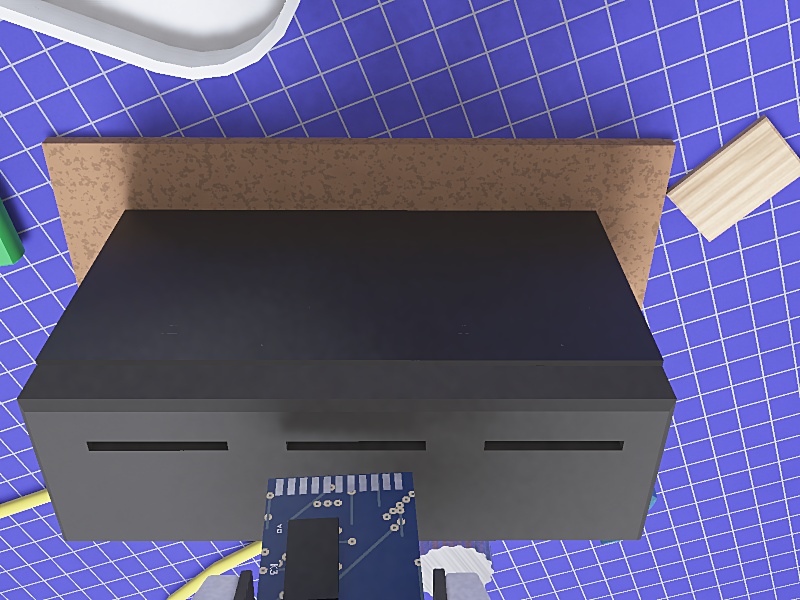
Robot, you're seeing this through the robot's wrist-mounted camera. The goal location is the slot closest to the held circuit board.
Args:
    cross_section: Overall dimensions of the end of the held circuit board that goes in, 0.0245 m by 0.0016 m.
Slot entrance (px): (356, 445)
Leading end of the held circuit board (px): (340, 477)
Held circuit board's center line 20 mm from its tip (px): (340, 577)
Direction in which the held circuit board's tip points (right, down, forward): [-0.06, -0.58, 0.82]
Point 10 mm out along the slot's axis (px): (354, 487)
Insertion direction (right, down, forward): [-0.01, -0.55, 0.83]
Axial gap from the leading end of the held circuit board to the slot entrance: 8 mm
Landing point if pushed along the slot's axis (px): (343, 442)
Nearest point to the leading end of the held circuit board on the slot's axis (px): (354, 480)
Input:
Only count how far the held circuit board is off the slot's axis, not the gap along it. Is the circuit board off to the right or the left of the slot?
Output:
It's off to the left.
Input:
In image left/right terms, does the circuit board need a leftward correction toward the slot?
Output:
No
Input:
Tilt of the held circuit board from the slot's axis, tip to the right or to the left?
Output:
Left
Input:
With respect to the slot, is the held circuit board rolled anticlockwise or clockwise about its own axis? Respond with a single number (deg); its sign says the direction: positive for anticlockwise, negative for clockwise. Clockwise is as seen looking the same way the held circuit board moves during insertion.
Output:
1
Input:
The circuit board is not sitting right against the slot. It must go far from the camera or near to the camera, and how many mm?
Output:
Far from the camera, by 1 mm.
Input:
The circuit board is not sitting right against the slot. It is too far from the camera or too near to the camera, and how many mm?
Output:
Too near to the camera, by 1 mm.
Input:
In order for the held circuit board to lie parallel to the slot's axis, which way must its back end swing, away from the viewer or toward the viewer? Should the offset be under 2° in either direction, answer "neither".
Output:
neither
